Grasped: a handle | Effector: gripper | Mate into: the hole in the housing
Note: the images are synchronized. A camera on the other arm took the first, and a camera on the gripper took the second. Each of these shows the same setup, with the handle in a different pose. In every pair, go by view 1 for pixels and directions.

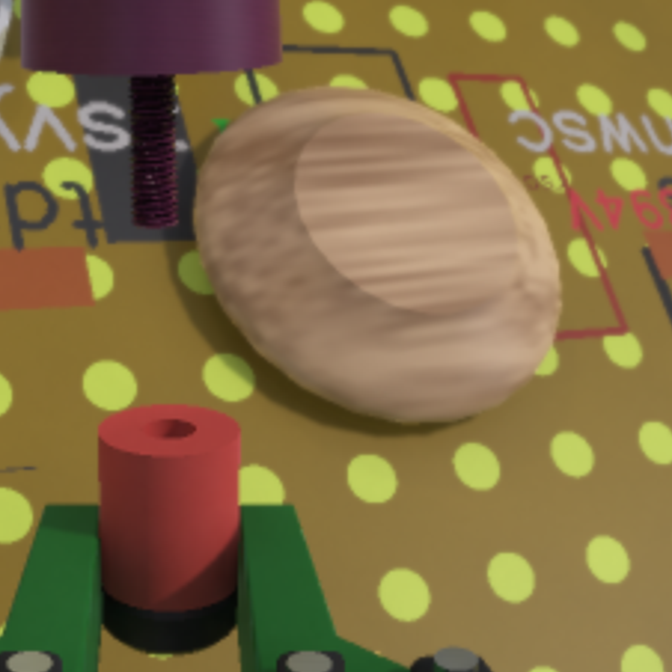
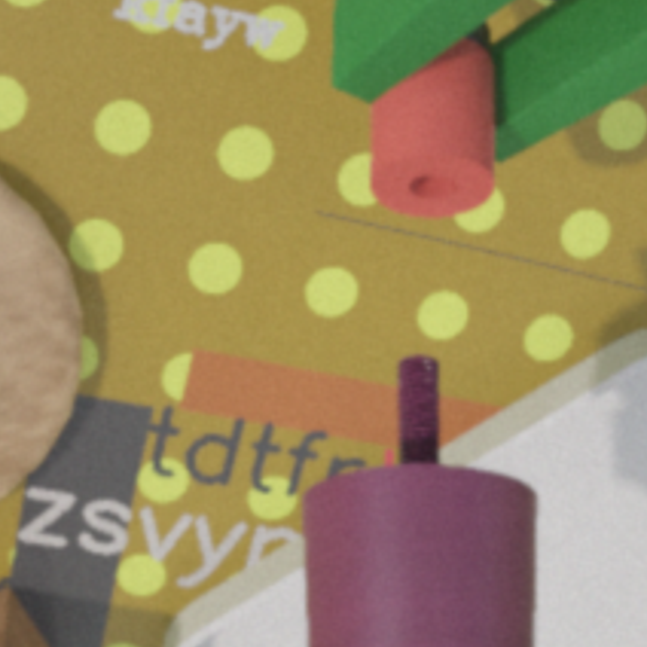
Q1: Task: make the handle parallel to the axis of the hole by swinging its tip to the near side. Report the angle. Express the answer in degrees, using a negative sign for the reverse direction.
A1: +1
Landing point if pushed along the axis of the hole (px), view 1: (156, 415)

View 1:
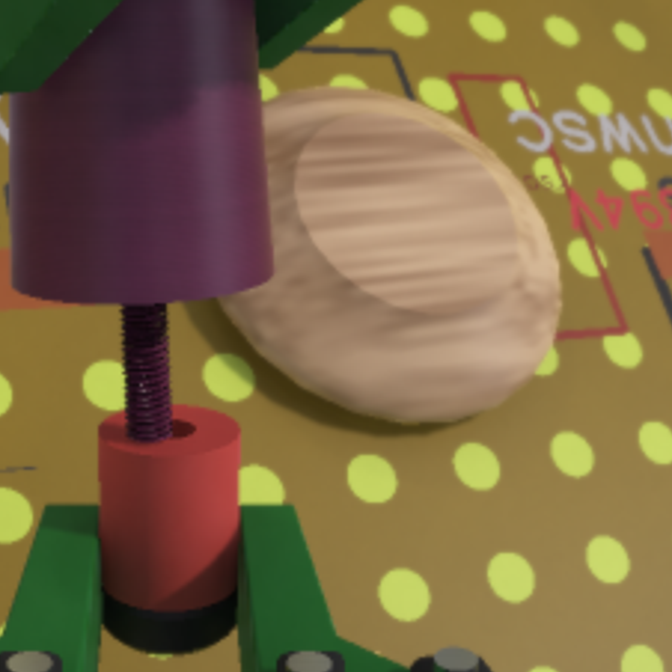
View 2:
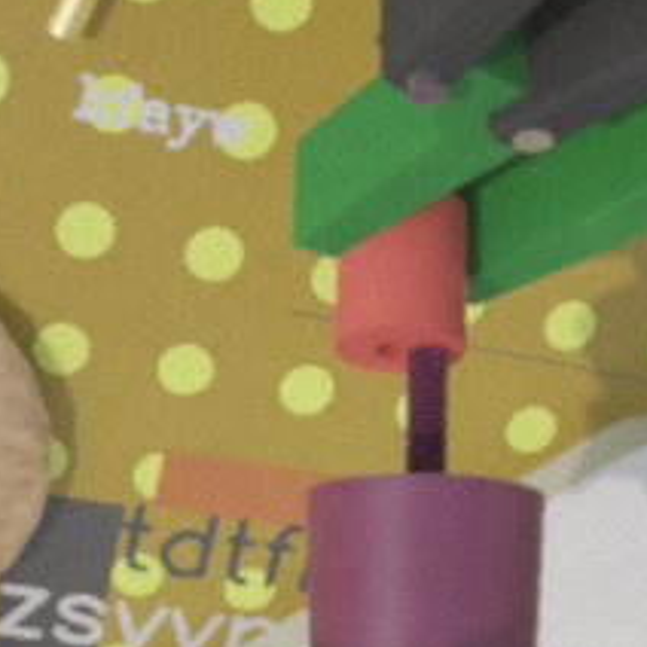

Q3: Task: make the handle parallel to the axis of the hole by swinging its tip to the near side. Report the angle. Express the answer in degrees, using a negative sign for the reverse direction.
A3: -3
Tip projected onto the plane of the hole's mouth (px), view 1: (149, 437)

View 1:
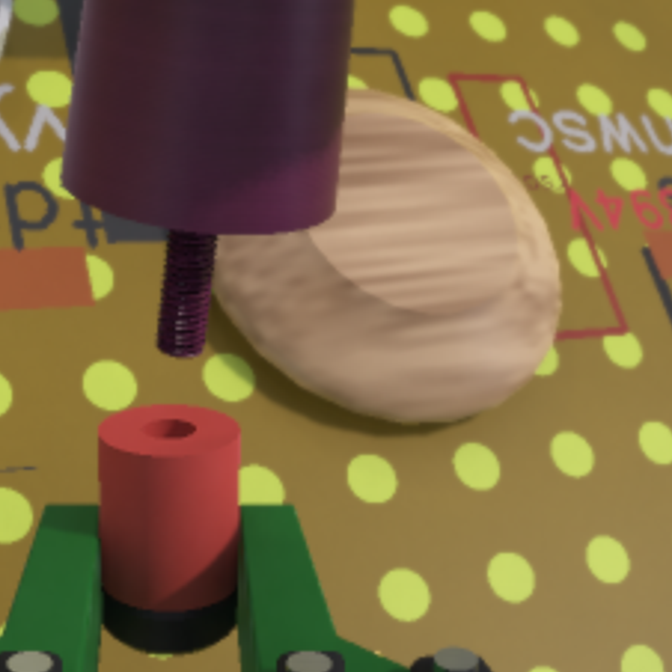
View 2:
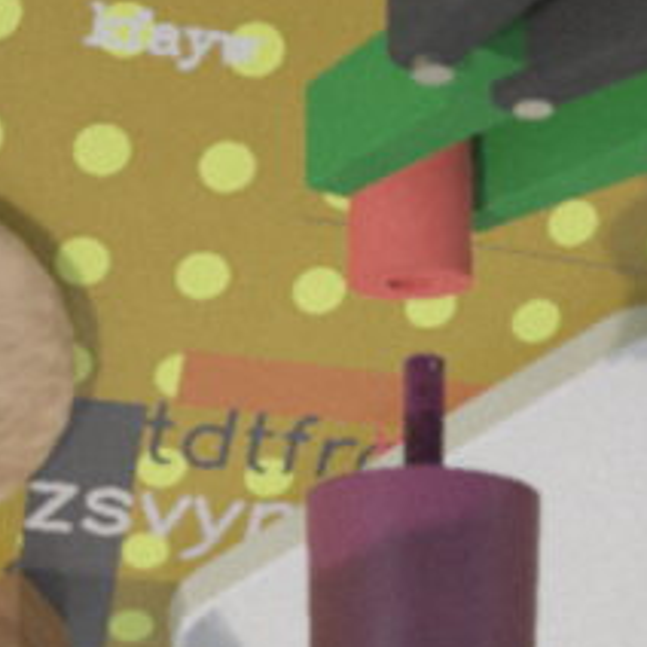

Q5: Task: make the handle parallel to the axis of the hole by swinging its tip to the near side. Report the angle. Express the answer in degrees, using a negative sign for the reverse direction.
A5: +7
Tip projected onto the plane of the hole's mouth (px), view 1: (179, 443)
